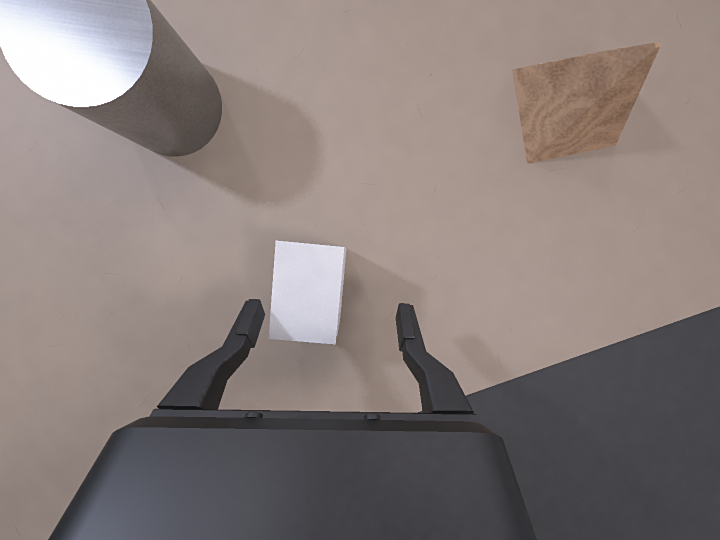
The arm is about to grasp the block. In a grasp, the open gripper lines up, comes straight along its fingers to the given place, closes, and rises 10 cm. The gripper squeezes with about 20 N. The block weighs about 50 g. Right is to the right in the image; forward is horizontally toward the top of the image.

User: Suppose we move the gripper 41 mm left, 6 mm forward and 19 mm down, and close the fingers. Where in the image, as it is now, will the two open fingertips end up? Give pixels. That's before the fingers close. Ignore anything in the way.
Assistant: [198, 288] and [316, 292]

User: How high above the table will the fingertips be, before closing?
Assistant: 18 mm

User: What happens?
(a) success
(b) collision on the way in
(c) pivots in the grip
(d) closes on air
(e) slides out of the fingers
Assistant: b

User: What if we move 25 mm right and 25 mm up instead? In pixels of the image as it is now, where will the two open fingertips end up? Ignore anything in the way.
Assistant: [307, 320] and [473, 325]

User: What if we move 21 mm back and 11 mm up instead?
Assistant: [255, 361] and [400, 364]

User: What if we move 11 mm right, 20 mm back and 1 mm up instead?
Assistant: [285, 349] and [418, 352]

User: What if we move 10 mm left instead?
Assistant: [240, 306] and [375, 310]

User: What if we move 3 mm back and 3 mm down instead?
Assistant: [264, 312] and [395, 316]

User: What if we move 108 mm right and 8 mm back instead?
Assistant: [490, 321] and [617, 325]
